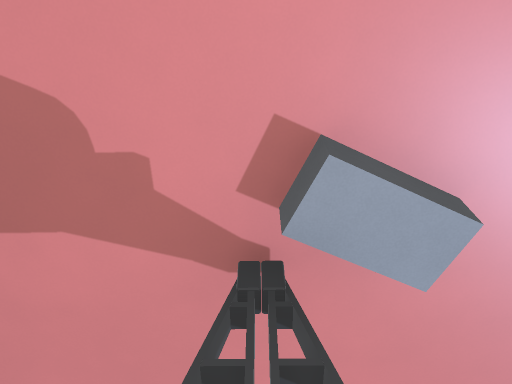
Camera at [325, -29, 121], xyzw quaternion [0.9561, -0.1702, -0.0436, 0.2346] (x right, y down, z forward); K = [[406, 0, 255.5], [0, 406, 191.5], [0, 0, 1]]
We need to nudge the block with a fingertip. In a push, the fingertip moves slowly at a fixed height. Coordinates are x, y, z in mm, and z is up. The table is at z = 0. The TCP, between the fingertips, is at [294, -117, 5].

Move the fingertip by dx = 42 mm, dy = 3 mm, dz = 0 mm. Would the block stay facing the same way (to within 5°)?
No.

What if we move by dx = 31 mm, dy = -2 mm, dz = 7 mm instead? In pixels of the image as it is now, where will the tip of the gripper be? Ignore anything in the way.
[350, 265]

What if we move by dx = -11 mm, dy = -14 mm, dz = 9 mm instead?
[246, 327]

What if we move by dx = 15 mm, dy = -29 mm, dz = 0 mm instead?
[323, 318]

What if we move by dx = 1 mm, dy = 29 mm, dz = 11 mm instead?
[231, 223]
